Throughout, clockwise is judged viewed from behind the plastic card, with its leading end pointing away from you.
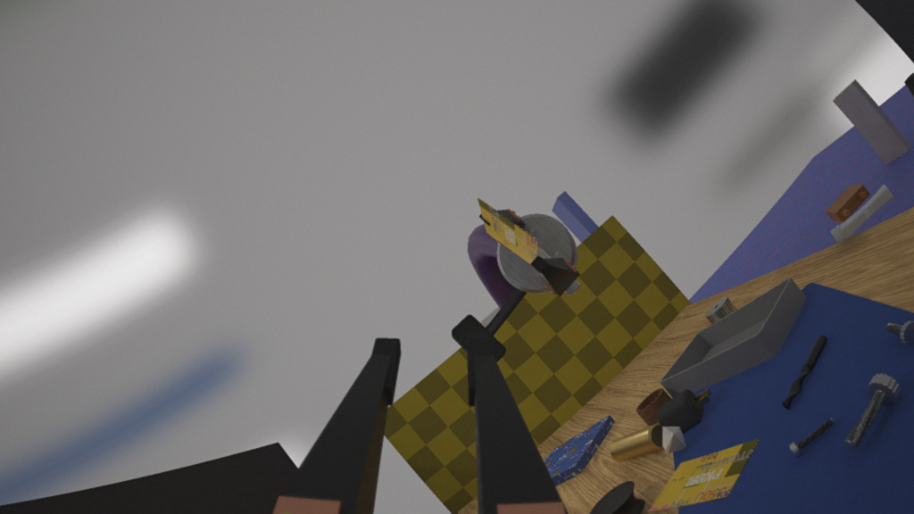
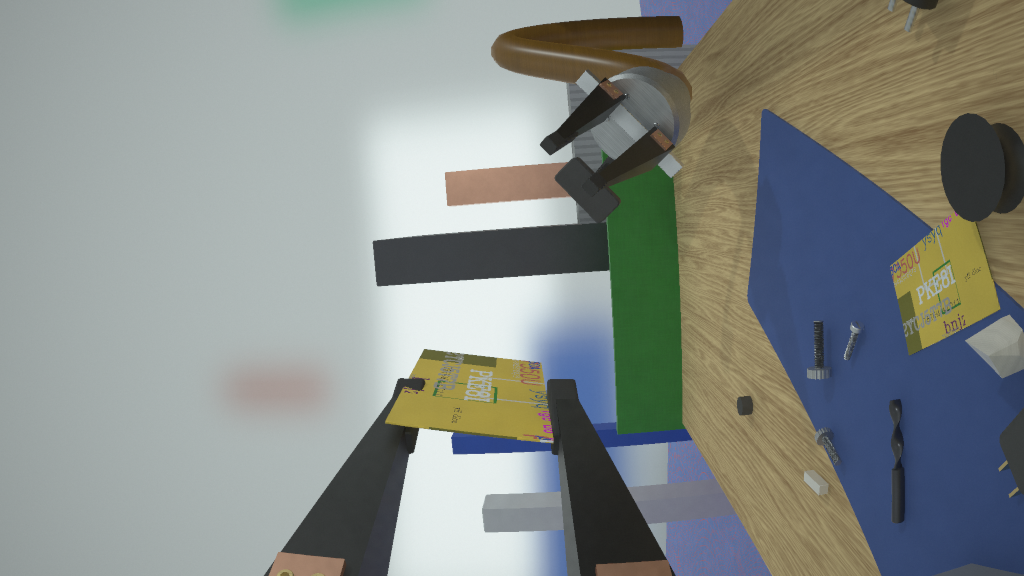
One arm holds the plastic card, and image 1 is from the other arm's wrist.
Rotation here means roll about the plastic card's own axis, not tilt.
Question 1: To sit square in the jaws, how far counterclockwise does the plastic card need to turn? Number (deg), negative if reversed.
7

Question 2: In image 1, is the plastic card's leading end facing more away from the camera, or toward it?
toward
